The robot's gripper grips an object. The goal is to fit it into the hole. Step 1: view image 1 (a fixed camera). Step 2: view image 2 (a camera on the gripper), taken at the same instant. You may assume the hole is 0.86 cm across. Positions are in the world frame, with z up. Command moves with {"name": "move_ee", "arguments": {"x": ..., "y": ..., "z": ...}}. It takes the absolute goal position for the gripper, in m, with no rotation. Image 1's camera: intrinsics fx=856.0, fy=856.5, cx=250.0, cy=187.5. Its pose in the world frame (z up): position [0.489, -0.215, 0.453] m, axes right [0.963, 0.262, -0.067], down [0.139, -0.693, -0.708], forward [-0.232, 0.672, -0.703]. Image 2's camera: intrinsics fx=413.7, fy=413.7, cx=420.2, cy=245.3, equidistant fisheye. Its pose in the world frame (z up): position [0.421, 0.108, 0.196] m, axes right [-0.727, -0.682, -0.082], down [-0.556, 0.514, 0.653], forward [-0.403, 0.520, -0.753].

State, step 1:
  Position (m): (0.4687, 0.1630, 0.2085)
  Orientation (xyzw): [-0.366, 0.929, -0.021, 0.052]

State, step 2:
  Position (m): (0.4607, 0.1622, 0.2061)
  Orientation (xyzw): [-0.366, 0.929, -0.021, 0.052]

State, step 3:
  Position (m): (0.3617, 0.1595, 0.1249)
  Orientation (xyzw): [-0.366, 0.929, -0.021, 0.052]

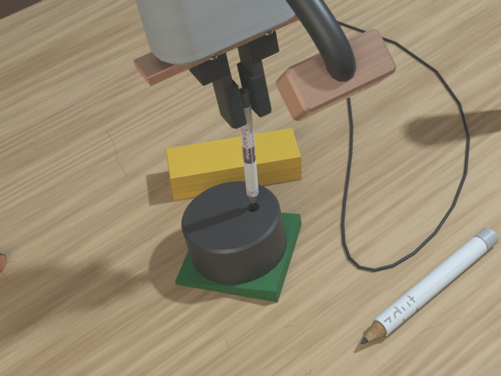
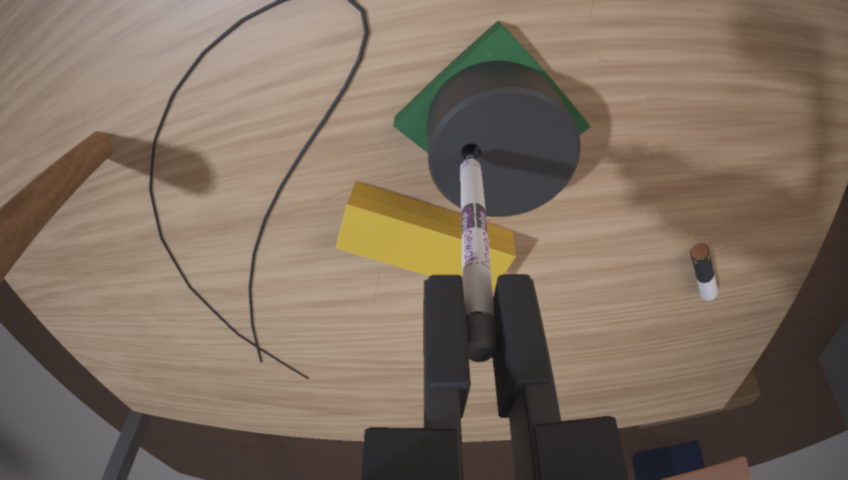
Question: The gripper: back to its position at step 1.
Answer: {"name": "move_ee", "arguments": {"x": 0.4687, "y": 0.1630, "z": 0.2085}}
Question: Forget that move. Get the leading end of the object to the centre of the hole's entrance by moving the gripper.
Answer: {"name": "move_ee", "arguments": {"x": 0.3615, "y": 0.1589, "z": 0.1238}}
